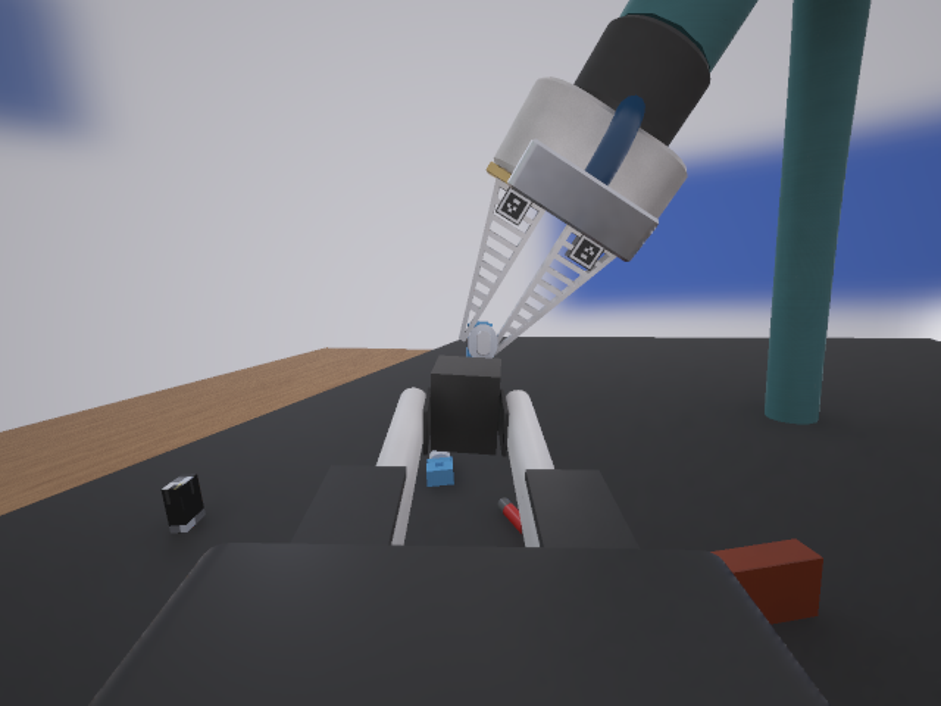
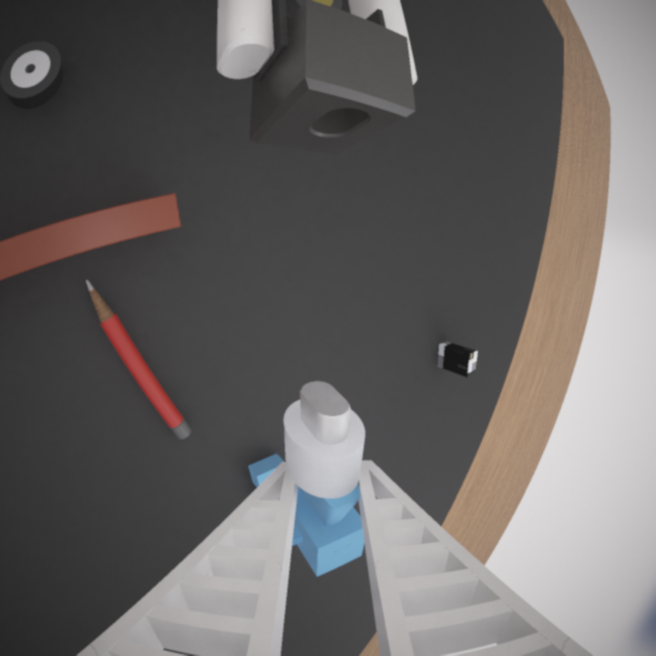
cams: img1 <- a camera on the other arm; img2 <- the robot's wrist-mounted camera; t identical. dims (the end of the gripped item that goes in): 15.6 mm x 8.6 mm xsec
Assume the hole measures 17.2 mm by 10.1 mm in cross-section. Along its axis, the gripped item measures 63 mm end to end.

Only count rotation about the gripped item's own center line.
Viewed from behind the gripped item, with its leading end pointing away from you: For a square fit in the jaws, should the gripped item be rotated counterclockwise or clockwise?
counterclockwise

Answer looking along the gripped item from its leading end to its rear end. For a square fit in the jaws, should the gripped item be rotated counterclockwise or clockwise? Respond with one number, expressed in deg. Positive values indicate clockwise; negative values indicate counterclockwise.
+29
